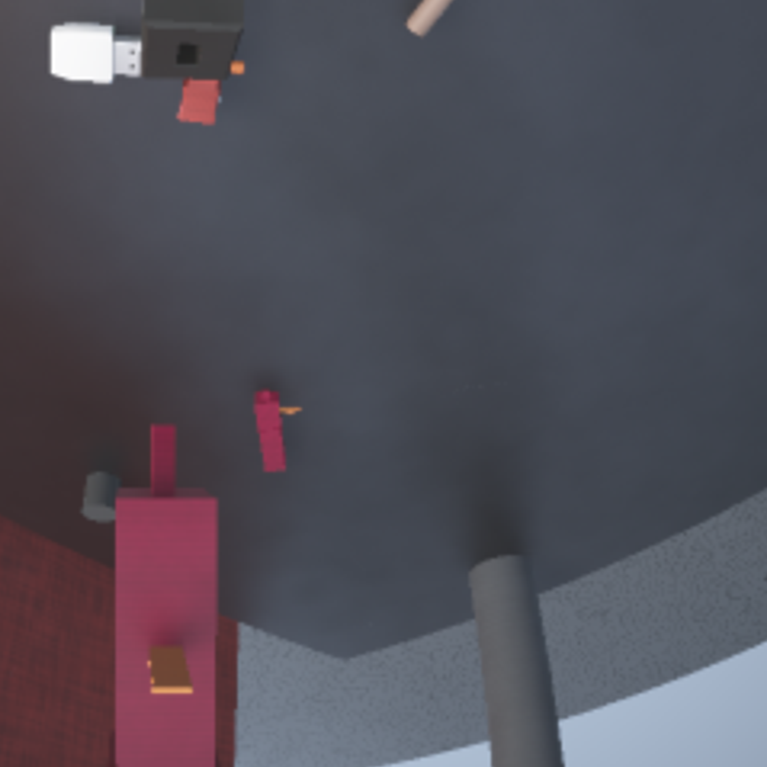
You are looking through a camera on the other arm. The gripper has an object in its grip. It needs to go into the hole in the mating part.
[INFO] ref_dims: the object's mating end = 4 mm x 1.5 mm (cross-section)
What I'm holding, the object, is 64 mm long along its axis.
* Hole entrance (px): (188, 55)
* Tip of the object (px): (163, 425)
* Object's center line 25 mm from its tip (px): (162, 739)
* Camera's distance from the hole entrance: 6.8 cm
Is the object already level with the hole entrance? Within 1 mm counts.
No
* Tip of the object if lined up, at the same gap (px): (187, 425)
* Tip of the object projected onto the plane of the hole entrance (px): (167, 67)
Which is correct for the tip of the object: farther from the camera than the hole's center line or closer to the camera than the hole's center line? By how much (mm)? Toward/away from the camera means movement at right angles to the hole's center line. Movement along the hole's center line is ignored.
Farther, 2.2 mm
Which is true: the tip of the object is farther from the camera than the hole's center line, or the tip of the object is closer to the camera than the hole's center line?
Farther
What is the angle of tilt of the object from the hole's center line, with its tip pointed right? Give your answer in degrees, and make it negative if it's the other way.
0
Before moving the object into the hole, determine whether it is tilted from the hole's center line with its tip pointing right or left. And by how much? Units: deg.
0°
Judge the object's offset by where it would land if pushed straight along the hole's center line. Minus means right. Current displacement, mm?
1.8 mm
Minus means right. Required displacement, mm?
-1.8 mm
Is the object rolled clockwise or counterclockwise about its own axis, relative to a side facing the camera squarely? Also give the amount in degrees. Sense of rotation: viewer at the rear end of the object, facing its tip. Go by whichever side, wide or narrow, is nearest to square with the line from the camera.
Unclear from this view: probably between 21° clockwise and 7° counterclockwise. I'd look again from closer, or from another side.
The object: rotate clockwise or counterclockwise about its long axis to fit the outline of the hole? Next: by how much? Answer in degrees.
Hard to tell from this view: probably between 8° clockwise and 21° counterclockwise. A closer look or another angle would help.
